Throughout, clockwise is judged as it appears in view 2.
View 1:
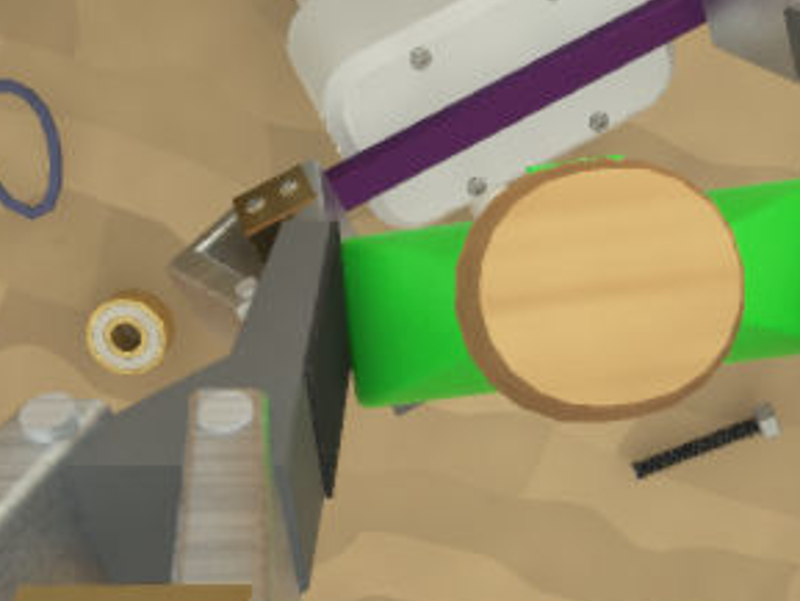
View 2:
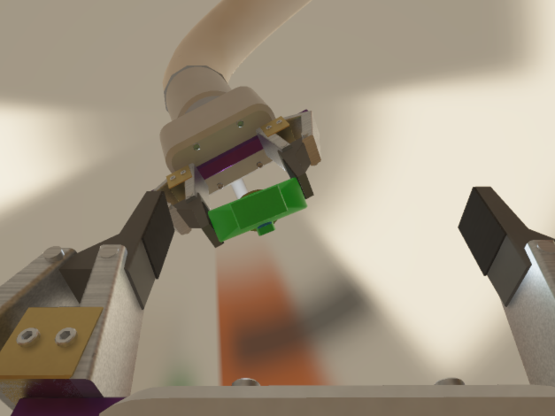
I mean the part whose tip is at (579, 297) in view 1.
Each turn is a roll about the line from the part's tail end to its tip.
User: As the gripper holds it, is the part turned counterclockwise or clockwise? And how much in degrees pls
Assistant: clockwise, 7°
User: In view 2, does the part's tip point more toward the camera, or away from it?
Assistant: toward
